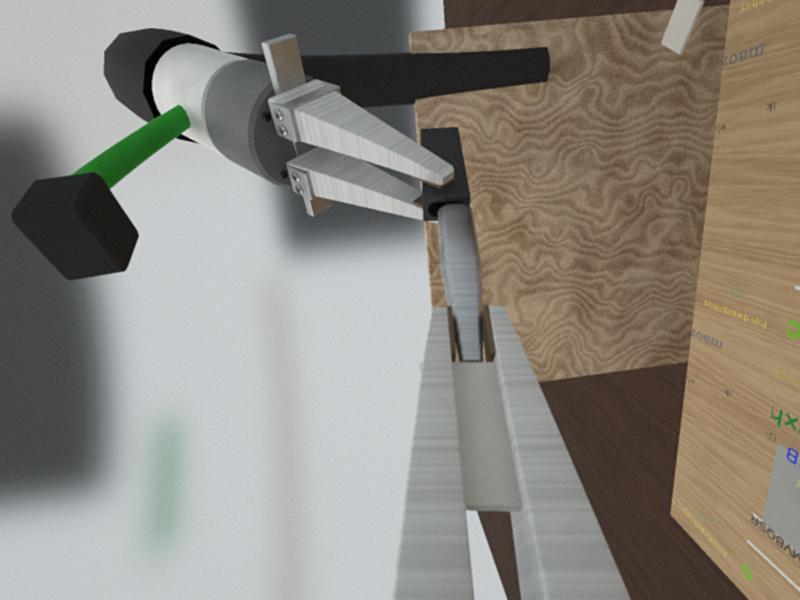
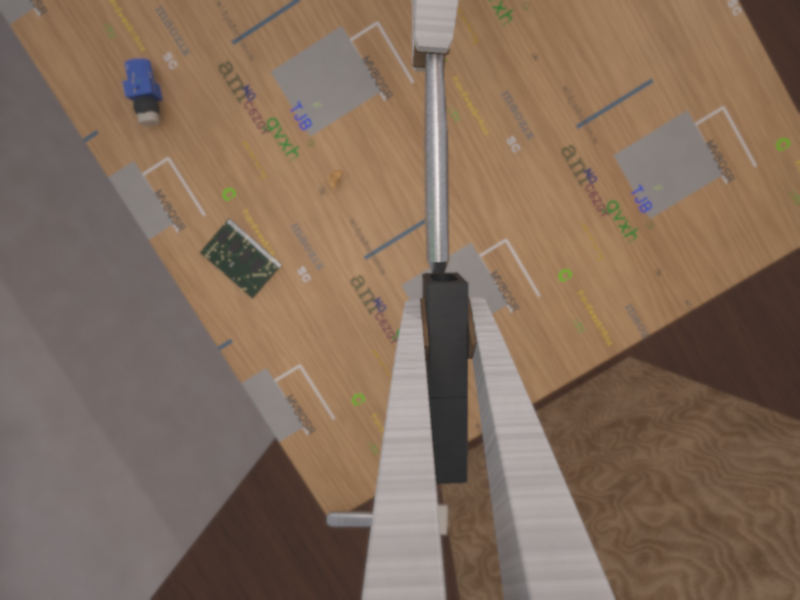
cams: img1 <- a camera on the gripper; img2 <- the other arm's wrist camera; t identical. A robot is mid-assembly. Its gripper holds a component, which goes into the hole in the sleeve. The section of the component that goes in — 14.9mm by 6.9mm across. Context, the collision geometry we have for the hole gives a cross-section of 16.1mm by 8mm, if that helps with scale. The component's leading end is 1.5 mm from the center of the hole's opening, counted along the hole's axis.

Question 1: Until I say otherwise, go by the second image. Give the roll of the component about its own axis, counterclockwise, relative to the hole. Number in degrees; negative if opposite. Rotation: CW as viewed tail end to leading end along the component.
-1

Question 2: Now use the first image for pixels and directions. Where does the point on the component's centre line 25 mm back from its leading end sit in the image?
(458, 244)

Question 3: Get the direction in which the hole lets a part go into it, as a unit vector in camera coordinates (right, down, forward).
[0.02, -0.73, 0.69]

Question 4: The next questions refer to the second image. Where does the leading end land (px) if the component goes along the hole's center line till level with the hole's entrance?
(437, 275)

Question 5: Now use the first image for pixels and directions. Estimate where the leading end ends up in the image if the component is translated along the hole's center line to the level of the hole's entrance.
(454, 205)

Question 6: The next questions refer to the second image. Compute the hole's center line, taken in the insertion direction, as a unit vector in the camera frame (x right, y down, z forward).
[0.03, 0.98, 0.21]

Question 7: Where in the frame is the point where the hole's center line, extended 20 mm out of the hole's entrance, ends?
(443, 212)

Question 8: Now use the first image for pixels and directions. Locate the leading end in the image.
(454, 207)

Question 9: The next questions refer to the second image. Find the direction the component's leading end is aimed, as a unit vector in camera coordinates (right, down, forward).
[0.04, 0.97, 0.23]

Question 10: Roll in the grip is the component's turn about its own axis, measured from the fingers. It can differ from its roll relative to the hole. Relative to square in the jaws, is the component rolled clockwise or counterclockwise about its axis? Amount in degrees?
0°

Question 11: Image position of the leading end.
(437, 271)

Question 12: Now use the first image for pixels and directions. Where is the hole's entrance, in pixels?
(446, 209)

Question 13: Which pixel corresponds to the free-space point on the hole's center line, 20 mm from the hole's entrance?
(449, 237)

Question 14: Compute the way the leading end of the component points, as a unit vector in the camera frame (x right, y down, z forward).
[0.03, -0.72, 0.69]

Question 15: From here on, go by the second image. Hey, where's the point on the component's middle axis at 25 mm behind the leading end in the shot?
(436, 191)

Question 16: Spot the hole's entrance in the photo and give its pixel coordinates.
(443, 277)

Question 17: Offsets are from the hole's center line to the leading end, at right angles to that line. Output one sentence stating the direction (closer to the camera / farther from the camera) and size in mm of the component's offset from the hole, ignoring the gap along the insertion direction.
The component is 3 mm farther from the camera.

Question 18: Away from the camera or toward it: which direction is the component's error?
Away from the camera.

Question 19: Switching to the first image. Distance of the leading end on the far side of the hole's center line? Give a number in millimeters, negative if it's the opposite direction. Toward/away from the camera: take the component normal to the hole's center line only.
-1

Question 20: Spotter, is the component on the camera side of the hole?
Yes
